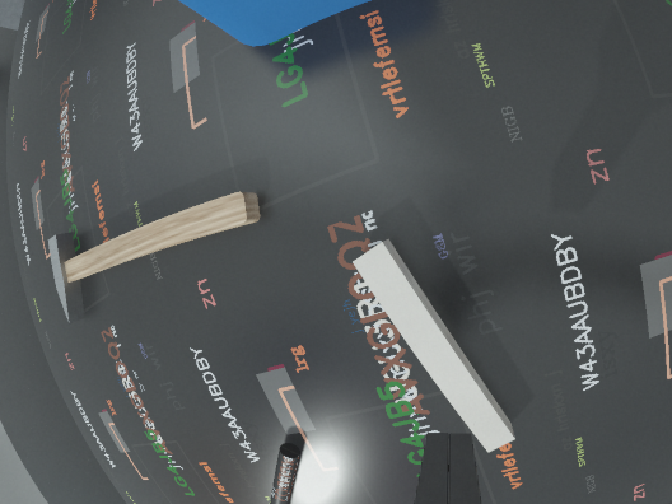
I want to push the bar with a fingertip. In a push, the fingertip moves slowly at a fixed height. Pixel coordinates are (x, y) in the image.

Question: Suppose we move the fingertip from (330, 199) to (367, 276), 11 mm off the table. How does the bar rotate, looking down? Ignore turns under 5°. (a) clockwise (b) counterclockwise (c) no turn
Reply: c
